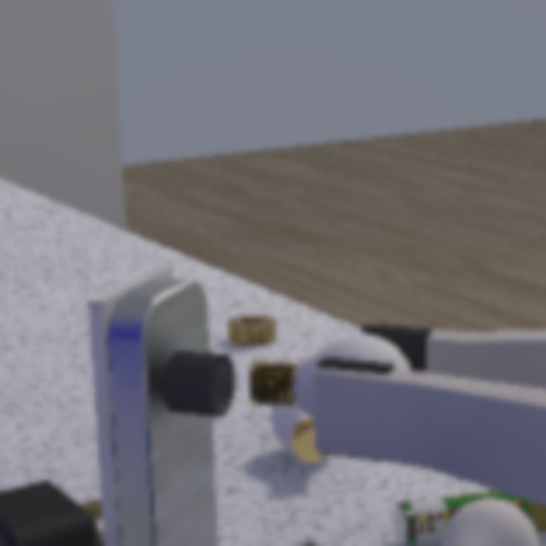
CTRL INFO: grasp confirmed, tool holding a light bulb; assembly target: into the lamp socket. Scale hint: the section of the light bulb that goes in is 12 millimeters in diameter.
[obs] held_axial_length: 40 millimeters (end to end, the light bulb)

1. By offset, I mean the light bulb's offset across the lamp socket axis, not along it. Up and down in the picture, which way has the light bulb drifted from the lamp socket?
Up
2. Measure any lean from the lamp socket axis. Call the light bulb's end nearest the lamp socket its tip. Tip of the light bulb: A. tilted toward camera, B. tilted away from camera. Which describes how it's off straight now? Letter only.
A
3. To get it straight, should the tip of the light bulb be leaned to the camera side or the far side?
Lean it 9° to the far side.
